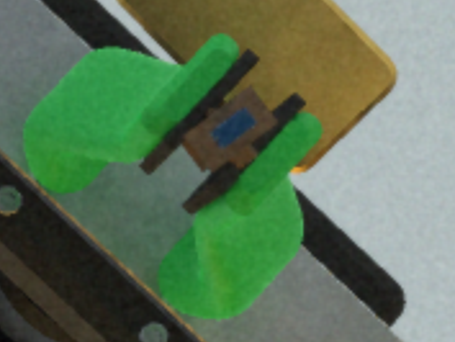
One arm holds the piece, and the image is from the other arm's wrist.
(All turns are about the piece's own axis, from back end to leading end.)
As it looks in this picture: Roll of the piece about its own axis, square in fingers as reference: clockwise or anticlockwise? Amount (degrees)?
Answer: clockwise, 9.6°
